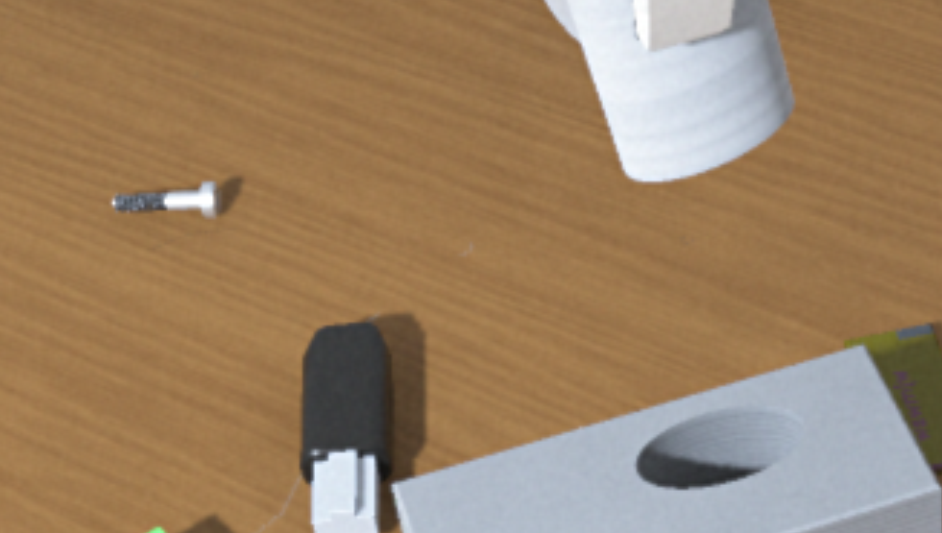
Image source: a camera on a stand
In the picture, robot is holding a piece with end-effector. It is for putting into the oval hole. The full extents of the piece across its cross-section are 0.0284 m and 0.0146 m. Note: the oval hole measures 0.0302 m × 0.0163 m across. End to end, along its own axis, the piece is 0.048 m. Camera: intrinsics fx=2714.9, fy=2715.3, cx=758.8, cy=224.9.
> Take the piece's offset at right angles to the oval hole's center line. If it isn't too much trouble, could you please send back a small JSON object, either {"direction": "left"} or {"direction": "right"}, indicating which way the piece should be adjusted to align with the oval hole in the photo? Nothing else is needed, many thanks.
{"direction": "left"}
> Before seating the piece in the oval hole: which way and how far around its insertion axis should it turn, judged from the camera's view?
clockwise 4°
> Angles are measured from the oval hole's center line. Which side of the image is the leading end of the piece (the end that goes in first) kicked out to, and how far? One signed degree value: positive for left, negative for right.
-9°
